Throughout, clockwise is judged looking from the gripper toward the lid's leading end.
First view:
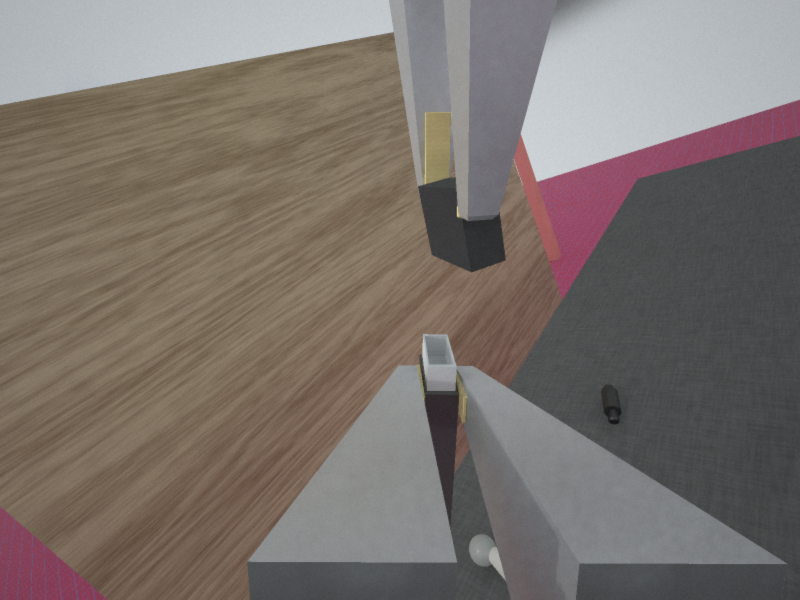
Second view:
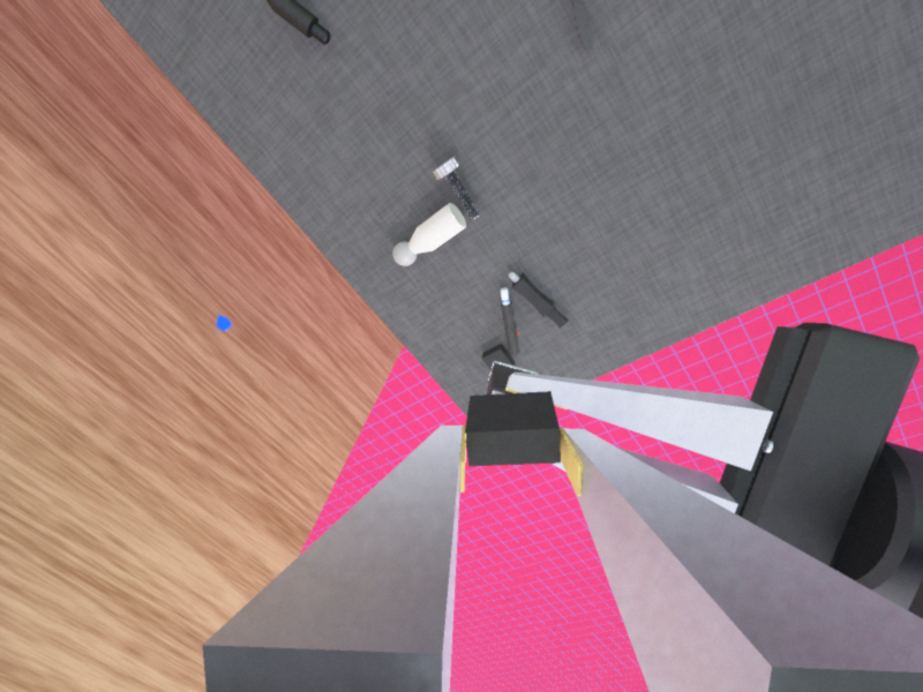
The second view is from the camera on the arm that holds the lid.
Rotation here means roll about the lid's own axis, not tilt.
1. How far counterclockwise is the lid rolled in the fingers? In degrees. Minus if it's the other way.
7
